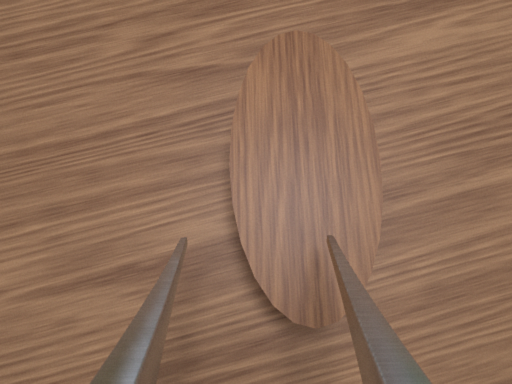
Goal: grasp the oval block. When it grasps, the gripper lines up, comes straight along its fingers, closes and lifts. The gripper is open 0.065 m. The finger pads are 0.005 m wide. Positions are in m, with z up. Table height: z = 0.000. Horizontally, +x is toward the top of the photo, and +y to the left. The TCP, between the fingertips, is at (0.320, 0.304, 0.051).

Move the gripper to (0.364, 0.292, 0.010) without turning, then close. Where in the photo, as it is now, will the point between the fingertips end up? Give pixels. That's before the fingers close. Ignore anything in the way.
(276, 174)

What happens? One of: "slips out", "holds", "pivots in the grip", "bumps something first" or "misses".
bumps something first

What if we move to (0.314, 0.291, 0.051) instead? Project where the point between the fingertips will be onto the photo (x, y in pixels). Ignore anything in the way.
(285, 251)

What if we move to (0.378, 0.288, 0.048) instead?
(287, 128)

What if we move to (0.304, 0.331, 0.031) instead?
(204, 274)
